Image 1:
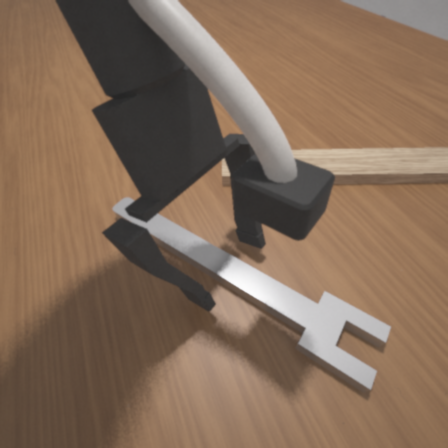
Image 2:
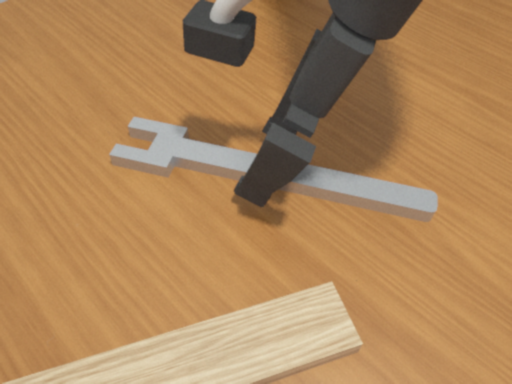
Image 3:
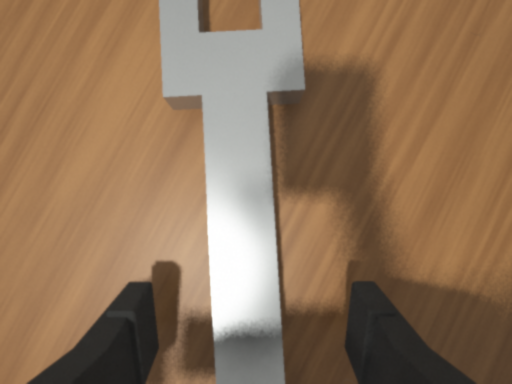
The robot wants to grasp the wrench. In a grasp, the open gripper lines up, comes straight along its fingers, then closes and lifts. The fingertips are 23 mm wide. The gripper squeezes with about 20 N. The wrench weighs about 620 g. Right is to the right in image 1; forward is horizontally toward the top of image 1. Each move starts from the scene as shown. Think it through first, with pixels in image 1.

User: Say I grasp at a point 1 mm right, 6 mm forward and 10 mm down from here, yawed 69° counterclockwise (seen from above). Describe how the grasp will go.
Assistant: Open fingertips: (212, 244) and (249, 297)
Their height above the table: 1 mm
Way in: a finger hits the wrench at (194, 245).
Answer: A finger hits the wrench on the way in.

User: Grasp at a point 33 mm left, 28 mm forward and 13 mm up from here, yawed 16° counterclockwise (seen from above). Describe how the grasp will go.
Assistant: Open fingertips: (173, 263) and (204, 209)
Their height above the table: 24 mm
Way in: clear.
Between the pads: nothing. They close 8 mm short of it.
Answer: The fingers miss it, and close on air.
